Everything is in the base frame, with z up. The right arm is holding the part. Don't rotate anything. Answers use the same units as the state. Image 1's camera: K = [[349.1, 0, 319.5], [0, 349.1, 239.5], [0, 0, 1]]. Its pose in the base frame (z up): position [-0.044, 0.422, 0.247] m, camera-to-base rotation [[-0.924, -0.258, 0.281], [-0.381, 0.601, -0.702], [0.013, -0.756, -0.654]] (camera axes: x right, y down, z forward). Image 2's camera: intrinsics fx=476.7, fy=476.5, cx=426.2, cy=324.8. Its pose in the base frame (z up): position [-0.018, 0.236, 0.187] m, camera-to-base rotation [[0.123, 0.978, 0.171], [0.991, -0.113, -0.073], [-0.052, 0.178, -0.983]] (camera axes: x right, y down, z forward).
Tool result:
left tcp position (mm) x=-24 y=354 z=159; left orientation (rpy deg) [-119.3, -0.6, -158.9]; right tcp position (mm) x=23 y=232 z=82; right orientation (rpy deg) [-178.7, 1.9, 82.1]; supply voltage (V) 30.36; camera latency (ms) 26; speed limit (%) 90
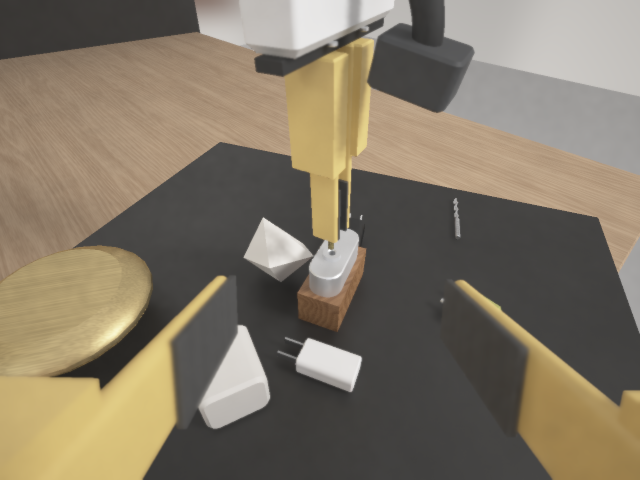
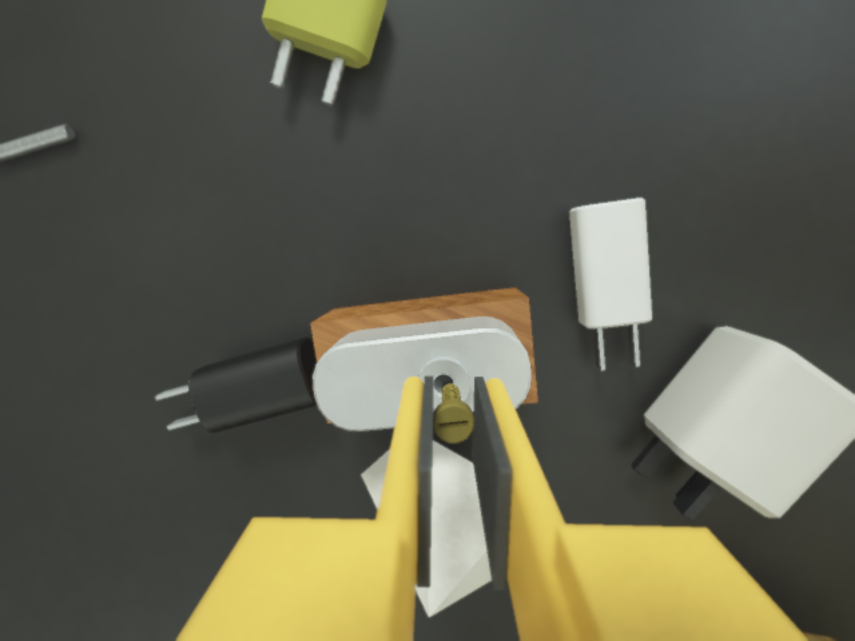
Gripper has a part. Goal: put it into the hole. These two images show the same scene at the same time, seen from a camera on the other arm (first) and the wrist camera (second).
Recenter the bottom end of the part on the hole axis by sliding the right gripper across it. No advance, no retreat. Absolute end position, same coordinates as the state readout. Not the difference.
x=23 y=230 z=82

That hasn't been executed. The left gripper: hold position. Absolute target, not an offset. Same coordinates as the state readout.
x=-24 y=354 z=159
